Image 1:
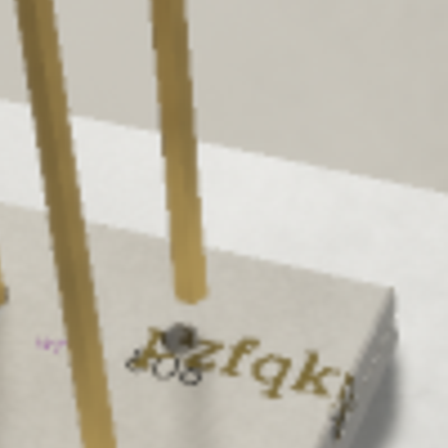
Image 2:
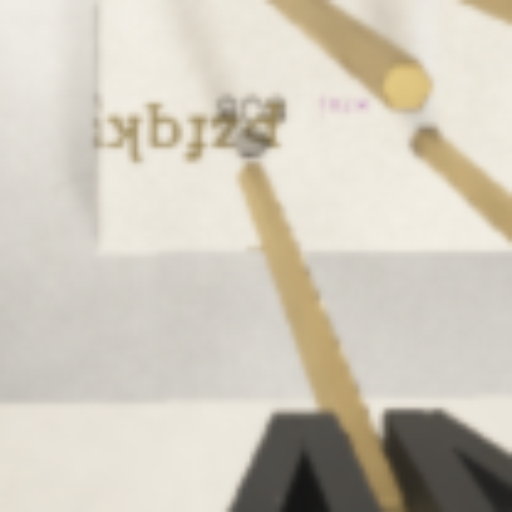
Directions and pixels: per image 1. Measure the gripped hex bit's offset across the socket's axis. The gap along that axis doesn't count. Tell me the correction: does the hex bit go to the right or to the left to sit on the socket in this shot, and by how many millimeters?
To the left, 1.4 millimeters
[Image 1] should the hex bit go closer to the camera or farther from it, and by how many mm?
closer to the camera, 2.5 mm
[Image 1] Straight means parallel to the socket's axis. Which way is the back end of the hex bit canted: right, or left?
It's canted right.
